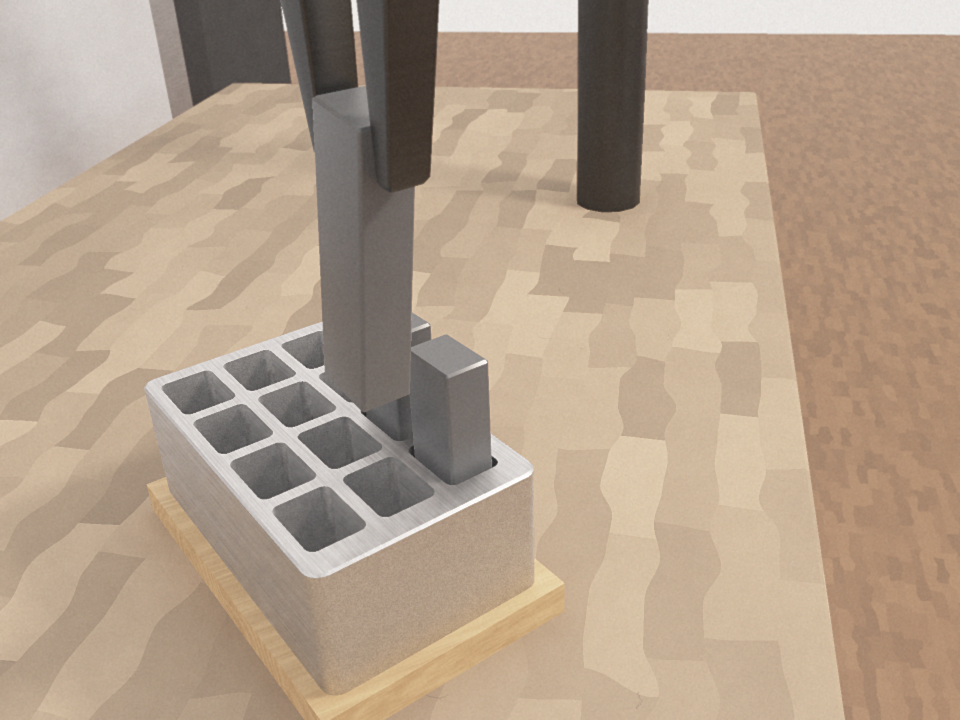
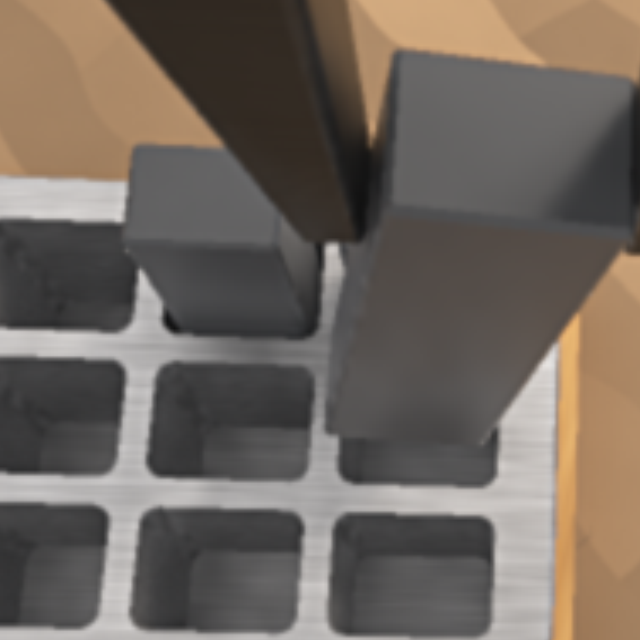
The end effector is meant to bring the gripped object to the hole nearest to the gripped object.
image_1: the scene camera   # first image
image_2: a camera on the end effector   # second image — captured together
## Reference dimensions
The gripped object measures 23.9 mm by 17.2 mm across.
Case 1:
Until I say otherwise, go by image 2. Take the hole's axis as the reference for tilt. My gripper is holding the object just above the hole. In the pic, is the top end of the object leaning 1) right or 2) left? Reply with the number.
1
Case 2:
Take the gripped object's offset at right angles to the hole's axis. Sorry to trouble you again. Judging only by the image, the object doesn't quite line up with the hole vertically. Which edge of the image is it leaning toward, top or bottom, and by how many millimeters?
Bottom, 3.8 mm
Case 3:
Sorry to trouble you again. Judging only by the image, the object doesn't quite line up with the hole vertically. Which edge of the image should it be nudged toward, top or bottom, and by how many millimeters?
Top, 3.8 mm
